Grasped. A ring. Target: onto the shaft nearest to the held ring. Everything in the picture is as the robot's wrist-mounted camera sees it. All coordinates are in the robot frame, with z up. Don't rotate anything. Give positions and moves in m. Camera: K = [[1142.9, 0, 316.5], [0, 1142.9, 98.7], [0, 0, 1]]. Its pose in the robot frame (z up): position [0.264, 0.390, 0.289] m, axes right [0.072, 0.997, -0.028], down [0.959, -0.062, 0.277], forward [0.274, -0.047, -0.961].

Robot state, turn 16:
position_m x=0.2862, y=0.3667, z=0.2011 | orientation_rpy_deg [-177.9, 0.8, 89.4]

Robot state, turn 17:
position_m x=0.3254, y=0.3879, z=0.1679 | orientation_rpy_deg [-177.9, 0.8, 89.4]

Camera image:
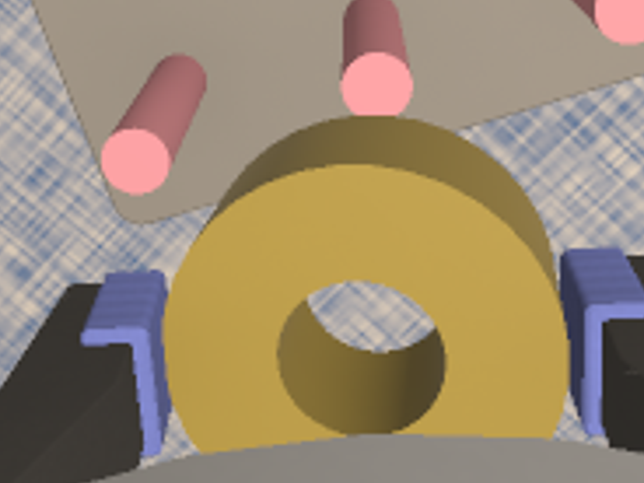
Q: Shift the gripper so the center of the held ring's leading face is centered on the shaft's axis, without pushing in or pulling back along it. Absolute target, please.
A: x=0.3242, y=0.3900, z=0.1679
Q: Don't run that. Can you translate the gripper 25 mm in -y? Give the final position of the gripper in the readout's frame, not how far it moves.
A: x=0.3254, y=0.3629, z=0.1679
